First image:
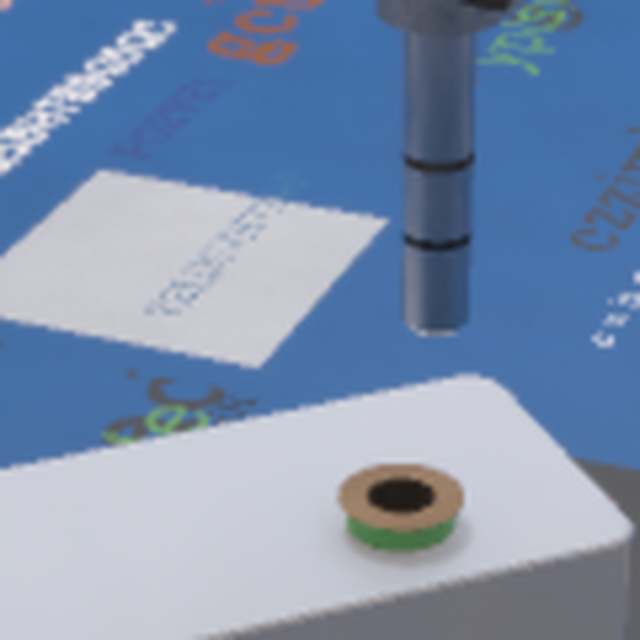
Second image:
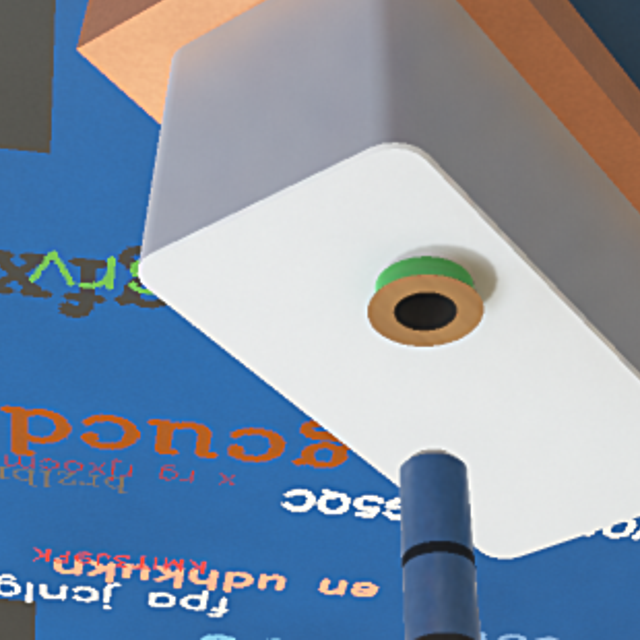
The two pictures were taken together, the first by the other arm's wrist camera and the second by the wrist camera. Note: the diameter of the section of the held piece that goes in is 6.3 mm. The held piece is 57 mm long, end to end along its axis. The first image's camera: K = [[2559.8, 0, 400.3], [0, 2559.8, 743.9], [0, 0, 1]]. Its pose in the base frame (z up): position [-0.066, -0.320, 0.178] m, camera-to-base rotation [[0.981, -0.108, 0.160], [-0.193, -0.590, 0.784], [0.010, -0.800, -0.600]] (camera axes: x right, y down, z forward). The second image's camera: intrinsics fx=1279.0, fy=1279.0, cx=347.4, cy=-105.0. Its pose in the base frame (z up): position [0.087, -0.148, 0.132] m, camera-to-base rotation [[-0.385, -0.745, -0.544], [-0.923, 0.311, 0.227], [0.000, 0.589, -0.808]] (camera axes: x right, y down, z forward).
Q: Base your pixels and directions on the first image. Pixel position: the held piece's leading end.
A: [434, 325]

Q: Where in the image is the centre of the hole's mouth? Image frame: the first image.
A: [401, 496]

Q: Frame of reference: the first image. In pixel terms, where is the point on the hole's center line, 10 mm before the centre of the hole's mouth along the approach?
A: [402, 405]

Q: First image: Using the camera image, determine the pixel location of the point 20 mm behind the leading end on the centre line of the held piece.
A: [438, 121]

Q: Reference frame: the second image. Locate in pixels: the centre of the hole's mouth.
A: [425, 311]

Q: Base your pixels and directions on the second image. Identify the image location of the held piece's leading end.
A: [432, 461]

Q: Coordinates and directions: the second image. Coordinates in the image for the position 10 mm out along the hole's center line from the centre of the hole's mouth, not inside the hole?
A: [430, 396]

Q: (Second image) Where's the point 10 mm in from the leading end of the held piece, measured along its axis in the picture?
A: [438, 570]

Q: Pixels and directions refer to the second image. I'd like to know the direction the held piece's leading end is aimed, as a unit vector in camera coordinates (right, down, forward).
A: [0.00, -0.59, 0.81]

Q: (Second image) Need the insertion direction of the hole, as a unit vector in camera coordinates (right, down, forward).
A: [0.00, -0.59, 0.81]

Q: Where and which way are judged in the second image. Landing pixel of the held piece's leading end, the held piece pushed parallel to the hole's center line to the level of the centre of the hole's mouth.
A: [423, 294]

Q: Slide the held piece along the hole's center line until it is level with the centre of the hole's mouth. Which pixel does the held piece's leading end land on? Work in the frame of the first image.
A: [431, 497]

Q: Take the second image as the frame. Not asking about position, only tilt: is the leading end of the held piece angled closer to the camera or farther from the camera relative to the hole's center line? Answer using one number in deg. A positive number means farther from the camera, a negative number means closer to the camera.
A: 0
